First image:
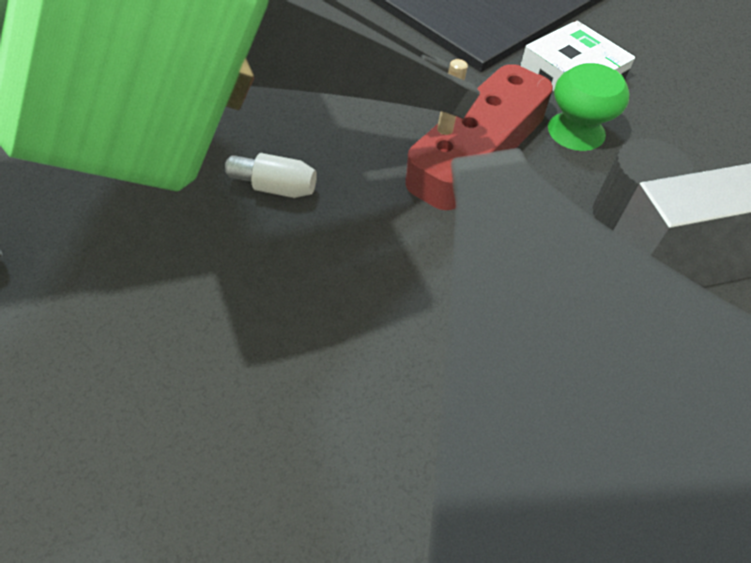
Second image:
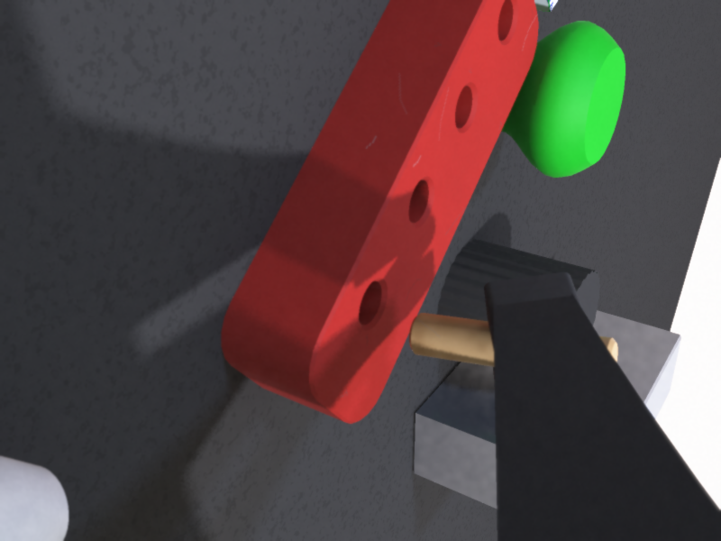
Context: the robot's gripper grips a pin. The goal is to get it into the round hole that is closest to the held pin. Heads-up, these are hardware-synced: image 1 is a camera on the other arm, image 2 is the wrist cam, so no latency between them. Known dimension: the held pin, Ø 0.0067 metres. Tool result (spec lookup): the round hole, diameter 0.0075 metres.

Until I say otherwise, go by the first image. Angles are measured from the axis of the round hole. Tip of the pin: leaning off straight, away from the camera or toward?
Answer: Toward

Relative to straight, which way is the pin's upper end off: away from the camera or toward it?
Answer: Its upper end is off away from the camera.

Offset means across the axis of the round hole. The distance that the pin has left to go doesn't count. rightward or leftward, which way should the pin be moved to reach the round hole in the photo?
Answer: rightward

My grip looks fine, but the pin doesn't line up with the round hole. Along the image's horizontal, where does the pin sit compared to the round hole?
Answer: To the left of it.

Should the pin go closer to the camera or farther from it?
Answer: Farther

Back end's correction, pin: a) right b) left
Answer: b

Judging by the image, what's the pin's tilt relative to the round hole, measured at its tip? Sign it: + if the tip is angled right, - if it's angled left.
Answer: -2.6°
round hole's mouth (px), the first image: (445, 144)
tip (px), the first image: (444, 131)
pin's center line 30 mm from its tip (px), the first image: (459, 64)
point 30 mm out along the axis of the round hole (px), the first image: (454, 87)
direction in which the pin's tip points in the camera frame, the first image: [-0.10, 0.68, 0.72]
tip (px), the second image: (416, 333)
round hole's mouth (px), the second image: (373, 304)
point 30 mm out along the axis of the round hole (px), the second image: (547, 361)
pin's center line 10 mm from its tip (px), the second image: (476, 341)
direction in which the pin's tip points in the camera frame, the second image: [-0.89, -0.10, 0.45]
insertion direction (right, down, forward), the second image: [-0.84, -0.26, 0.47]
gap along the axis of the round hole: 9.1 mm
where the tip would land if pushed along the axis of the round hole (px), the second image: (367, 316)
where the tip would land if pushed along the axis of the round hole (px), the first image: (442, 147)
